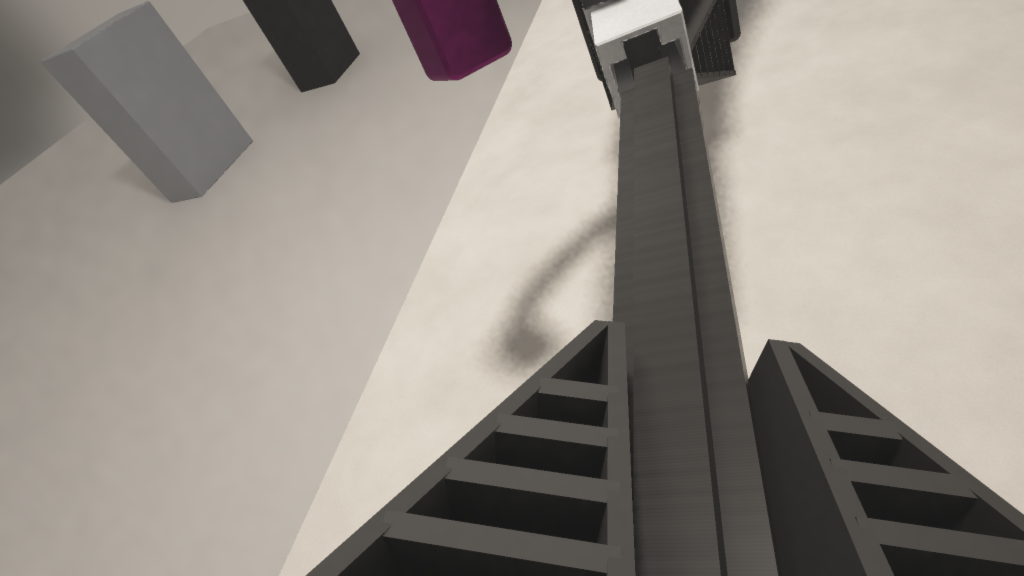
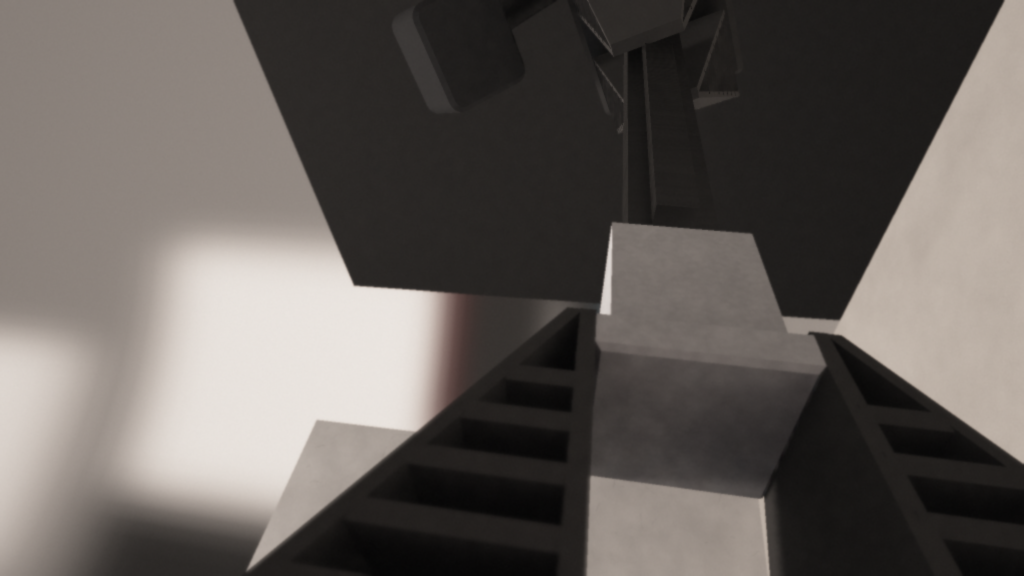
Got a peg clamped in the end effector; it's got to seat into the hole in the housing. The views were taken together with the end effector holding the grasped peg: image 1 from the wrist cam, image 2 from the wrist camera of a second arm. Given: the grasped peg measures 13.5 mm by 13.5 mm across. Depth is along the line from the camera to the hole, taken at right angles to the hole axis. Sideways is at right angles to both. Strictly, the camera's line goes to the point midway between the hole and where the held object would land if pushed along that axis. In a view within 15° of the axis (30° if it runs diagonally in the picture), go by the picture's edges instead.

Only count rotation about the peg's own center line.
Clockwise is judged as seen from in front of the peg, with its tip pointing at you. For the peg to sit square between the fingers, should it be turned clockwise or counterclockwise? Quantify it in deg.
Counterclockwise, 24 degrees
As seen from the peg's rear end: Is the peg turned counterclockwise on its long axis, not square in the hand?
Yes
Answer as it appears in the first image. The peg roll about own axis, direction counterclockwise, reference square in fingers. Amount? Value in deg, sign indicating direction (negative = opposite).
24
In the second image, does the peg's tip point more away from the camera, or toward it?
Toward
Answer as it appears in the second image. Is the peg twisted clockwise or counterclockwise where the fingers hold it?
Clockwise
